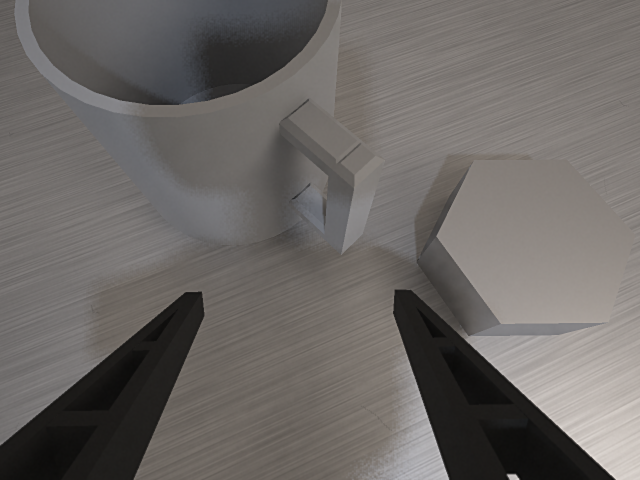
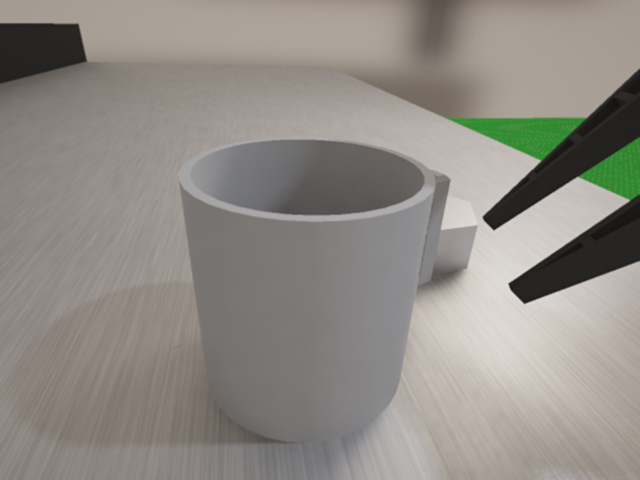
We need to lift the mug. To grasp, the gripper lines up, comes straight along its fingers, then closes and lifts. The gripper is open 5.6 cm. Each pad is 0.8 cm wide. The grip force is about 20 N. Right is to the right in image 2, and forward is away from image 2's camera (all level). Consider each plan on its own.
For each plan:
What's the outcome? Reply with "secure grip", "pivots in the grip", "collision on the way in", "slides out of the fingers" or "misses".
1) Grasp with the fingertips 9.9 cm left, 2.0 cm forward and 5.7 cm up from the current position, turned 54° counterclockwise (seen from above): misses
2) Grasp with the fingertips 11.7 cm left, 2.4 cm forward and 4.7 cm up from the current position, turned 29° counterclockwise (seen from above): misses
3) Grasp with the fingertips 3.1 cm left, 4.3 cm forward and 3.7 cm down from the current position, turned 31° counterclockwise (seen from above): collision on the way in
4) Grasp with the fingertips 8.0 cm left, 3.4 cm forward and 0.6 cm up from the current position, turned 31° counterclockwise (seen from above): collision on the way in
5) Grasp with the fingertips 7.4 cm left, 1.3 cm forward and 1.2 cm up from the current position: secure grip
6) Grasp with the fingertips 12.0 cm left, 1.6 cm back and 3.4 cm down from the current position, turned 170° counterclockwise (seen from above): collision on the way in
